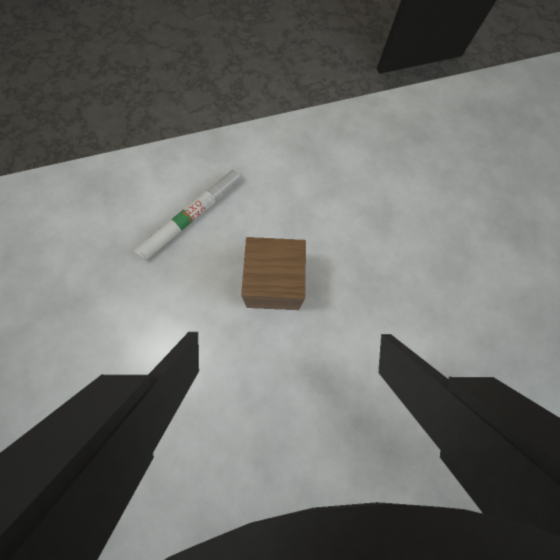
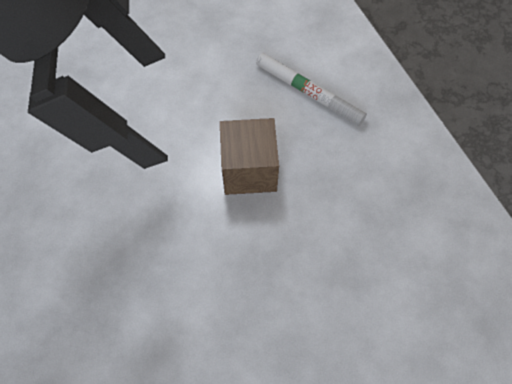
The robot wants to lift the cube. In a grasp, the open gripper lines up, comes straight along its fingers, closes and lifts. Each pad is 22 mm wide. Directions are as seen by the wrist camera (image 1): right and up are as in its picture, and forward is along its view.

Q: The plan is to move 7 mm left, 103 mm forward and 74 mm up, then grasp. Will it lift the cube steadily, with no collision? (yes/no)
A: yes

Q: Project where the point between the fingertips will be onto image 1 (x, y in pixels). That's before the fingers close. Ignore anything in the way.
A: (278, 240)

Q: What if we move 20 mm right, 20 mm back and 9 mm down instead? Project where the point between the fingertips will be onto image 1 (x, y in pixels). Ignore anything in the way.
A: (335, 383)

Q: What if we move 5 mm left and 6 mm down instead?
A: (281, 363)

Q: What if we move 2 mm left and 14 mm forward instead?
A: (285, 346)

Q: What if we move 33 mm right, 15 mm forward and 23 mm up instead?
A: (345, 306)
